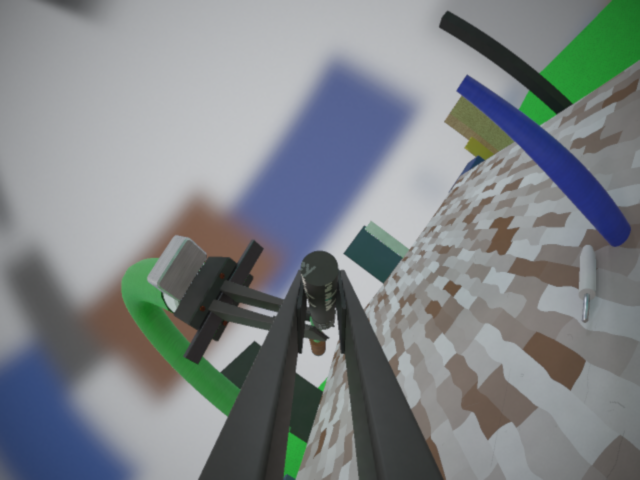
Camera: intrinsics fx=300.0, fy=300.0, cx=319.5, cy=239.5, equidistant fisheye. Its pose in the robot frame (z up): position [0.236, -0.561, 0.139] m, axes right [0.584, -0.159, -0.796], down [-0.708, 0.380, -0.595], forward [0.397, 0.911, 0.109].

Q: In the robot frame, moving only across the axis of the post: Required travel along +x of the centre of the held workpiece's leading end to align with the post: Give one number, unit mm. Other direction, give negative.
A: -2.3
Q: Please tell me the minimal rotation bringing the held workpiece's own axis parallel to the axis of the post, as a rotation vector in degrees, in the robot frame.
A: [0, 0, 2]
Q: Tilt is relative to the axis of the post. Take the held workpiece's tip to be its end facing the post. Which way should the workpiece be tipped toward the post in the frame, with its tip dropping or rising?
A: dropping
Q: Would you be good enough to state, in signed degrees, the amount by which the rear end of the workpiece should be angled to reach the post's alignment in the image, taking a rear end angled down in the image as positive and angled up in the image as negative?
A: -2°
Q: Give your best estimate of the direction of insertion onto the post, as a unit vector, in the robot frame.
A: [0.00, 0.98, -0.21]
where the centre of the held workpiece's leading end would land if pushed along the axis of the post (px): (323, 319)
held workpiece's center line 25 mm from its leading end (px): (322, 307)
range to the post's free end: 16.5 cm
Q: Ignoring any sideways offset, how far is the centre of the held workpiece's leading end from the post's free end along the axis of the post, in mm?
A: Can't tell exactly when looking along the axis: roughly 0 to 12 mm. A look from the side would settle it.
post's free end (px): (315, 319)
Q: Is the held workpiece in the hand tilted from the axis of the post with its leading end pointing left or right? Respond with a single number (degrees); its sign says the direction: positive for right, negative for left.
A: +1
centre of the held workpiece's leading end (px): (323, 318)
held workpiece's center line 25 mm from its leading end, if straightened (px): (323, 305)
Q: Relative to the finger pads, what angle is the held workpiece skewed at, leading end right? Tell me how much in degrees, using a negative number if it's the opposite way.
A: +1
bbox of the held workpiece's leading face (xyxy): [312, 307, 335, 330]
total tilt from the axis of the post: 2°
